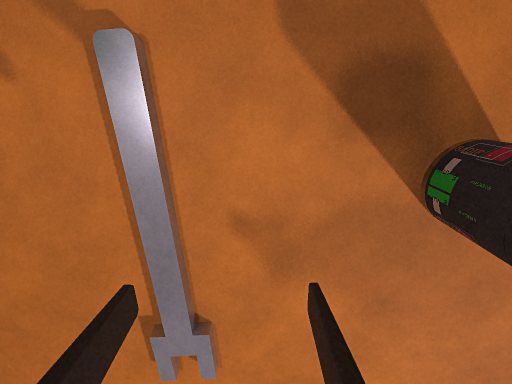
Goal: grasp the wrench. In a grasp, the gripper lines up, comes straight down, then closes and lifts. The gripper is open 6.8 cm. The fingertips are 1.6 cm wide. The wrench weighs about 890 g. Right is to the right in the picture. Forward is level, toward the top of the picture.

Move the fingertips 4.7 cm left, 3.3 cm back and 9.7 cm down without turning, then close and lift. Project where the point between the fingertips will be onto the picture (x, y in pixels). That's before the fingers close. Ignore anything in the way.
(180, 241)

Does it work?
Yes

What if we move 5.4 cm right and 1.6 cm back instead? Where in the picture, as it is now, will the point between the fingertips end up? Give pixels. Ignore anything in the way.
(352, 327)

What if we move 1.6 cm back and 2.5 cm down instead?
(229, 285)

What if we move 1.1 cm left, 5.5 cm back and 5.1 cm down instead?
(218, 307)

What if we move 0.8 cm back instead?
(222, 312)

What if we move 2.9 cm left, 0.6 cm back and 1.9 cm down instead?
(166, 278)

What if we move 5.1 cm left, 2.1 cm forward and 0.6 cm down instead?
(90, 242)

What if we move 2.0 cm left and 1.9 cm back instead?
(177, 332)

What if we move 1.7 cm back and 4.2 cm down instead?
(232, 267)
